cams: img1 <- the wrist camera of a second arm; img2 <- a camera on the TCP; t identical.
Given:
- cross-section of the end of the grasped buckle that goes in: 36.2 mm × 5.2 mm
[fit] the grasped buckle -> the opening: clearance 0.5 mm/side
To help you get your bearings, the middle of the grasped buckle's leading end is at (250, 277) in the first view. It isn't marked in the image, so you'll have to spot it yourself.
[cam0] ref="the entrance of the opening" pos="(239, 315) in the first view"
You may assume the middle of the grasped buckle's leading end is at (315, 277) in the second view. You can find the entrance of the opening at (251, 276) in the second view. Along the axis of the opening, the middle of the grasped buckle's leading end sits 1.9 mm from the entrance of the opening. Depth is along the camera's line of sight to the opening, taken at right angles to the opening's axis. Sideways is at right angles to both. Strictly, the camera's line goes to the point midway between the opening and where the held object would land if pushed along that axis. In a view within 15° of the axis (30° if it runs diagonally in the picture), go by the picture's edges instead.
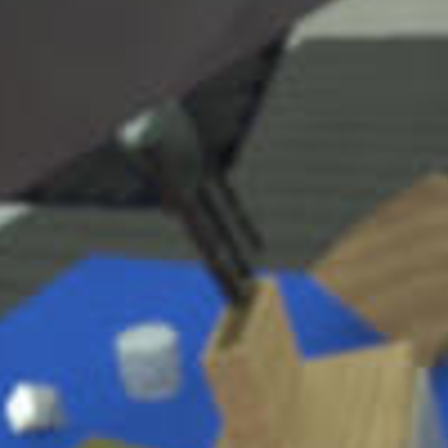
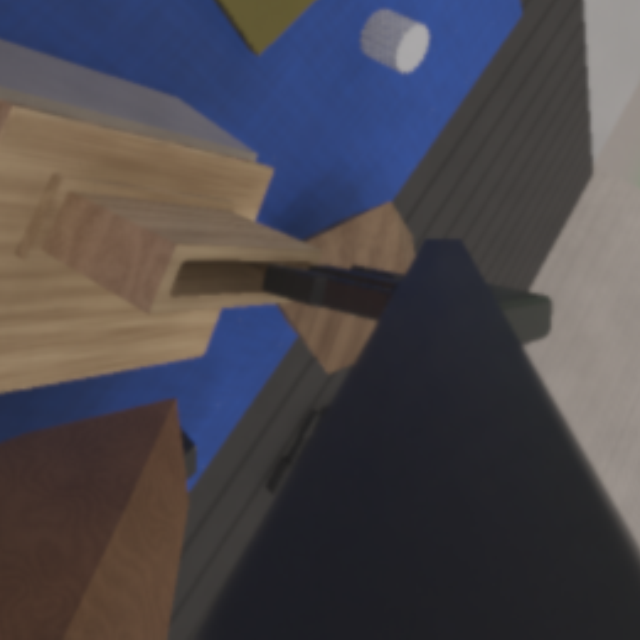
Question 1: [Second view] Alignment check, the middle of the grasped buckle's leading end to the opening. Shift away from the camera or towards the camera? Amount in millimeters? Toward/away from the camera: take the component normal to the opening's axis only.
18.0 mm towards
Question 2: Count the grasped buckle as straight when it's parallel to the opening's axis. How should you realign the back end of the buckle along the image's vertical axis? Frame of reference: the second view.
Tilt it down
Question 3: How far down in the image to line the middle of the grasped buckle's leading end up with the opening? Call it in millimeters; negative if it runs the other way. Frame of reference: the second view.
5.0
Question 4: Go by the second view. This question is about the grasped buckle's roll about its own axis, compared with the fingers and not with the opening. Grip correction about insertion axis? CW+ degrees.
-19°
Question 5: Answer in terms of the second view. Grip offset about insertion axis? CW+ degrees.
+19°
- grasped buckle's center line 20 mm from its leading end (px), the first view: (213, 210)
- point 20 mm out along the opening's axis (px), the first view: (214, 240)
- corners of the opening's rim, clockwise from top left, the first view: (242, 286), (264, 281), (237, 348), (212, 353)
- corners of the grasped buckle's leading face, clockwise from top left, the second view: (267, 263), (359, 265), (354, 288), (260, 292)
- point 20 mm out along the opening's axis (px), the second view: (334, 317)
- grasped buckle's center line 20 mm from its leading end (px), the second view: (394, 295)
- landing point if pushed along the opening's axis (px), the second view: (308, 274)
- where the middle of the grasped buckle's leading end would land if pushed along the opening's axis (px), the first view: (252, 283)
